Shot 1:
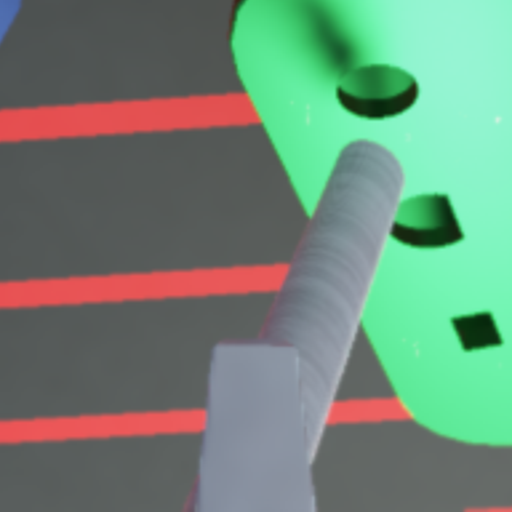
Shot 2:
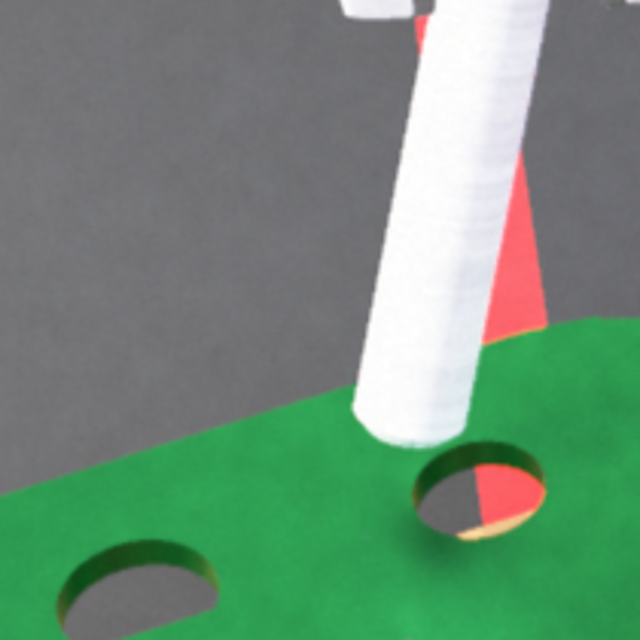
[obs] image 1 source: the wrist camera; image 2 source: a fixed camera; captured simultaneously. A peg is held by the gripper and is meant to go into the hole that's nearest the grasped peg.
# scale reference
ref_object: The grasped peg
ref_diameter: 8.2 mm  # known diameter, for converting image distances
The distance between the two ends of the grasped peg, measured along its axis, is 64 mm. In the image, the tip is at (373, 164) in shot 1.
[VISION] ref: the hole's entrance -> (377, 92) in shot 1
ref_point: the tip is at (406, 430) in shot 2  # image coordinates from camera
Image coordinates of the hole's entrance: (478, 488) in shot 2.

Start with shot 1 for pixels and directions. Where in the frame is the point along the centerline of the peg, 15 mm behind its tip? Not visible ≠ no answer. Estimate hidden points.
(335, 261)

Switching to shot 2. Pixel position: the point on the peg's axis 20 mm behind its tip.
(454, 185)

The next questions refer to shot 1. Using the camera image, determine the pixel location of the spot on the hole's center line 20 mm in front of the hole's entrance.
(396, 264)

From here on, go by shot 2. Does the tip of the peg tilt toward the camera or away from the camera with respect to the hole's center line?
toward

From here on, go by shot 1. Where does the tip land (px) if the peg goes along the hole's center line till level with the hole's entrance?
(368, 118)

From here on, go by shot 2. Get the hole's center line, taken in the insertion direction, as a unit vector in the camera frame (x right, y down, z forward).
[0.03, 0.76, 0.64]

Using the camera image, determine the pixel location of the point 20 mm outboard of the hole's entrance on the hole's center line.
(447, 299)

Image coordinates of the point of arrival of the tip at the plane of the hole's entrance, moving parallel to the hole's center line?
(416, 485)

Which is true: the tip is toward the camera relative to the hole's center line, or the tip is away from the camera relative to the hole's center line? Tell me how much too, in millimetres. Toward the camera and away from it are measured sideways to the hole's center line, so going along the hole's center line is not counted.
1 mm away

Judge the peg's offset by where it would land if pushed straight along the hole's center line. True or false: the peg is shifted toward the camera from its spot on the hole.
False

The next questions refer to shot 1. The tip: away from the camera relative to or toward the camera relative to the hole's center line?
away

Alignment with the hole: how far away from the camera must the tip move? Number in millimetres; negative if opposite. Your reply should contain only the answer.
-5

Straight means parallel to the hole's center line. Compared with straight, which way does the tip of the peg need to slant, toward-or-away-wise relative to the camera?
Toward the camera

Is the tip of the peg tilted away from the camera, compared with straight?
Yes

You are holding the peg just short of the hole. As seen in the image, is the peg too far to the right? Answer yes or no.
No
